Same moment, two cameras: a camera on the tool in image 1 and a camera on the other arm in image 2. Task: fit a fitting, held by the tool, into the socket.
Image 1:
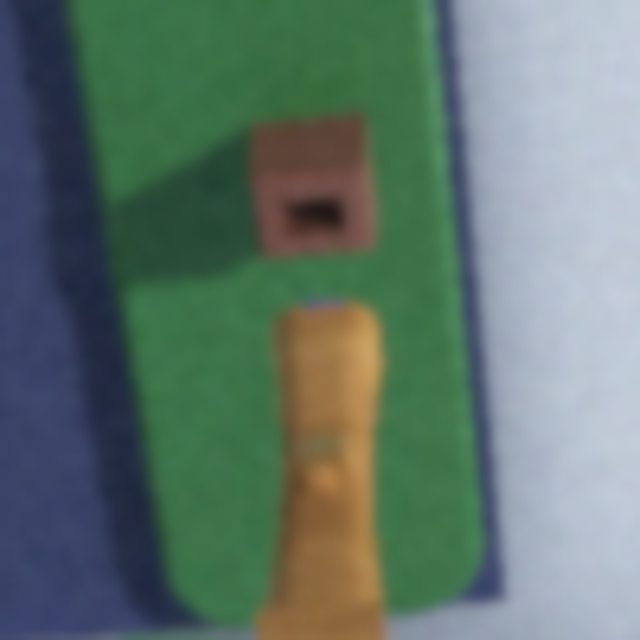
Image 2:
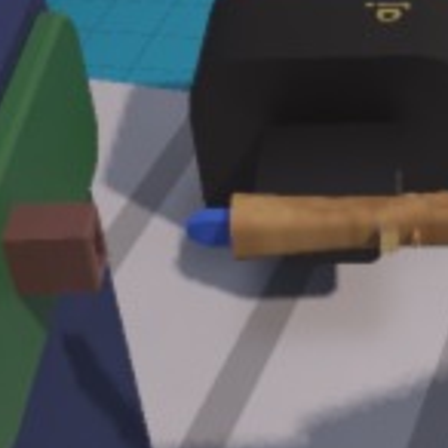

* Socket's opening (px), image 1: (313, 217)
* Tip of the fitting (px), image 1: (325, 306)
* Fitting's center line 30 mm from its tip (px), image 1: (325, 571)
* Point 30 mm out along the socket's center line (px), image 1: (311, 453)
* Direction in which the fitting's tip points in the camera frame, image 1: [0.00, -0.53, 0.85]
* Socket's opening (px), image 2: (98, 246)
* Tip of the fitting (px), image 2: (186, 229)
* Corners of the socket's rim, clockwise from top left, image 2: (97, 224), (104, 253), (100, 269), (93, 239)
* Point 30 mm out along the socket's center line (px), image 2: (370, 236)
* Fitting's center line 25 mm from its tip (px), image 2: (410, 220)
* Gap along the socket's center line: 9.5 mm
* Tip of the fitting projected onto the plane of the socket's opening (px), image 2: (100, 232)
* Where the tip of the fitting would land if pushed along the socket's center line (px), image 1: (325, 238)
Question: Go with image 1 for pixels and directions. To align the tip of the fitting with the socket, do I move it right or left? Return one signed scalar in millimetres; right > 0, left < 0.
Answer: -0.9
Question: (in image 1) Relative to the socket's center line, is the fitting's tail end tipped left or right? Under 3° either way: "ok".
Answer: ok
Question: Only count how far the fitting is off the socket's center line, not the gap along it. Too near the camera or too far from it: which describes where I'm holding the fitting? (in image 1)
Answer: Too far from it.
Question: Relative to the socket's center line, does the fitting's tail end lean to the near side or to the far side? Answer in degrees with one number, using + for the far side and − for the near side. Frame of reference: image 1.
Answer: 0
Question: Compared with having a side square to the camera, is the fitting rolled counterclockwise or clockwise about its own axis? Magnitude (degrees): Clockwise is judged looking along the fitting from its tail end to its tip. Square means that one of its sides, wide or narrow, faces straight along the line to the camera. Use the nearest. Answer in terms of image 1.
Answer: Unclear from this view: somewhere between 11° clockwise and 19° counterclockwise. A closer look or another angle would help.
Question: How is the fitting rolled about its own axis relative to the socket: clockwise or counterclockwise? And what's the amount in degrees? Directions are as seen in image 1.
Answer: Unclear from this view: probably between 26° clockwise and 4° counterclockwise. A closer look or another angle would help.
